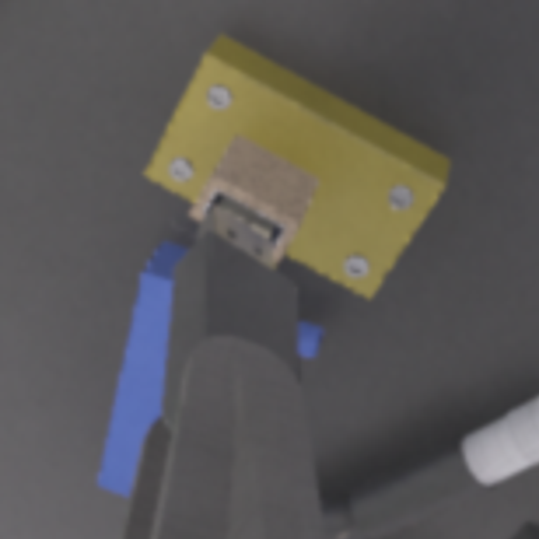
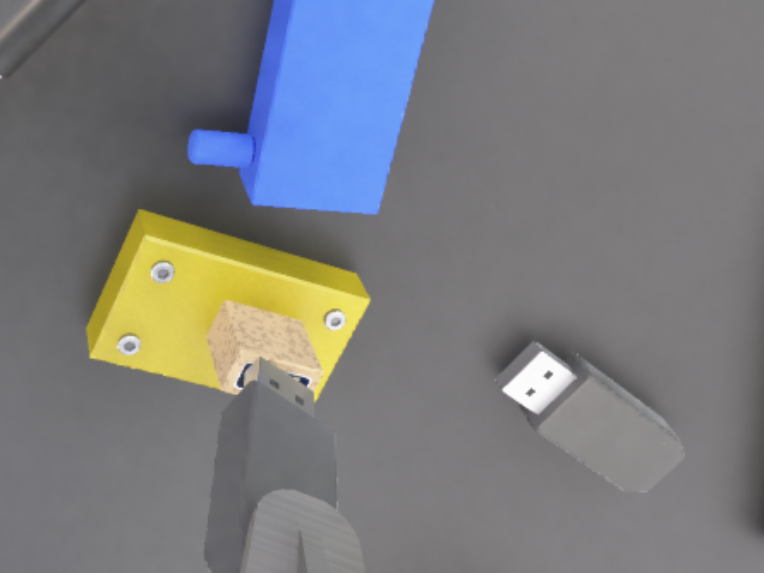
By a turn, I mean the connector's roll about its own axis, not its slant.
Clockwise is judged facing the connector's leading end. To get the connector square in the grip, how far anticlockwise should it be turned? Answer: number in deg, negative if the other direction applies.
-14
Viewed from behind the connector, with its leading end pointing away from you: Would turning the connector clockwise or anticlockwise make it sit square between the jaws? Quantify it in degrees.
14° anticlockwise
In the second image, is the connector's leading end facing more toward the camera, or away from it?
away
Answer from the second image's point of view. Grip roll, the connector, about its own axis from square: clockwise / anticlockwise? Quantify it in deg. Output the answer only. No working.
14° clockwise
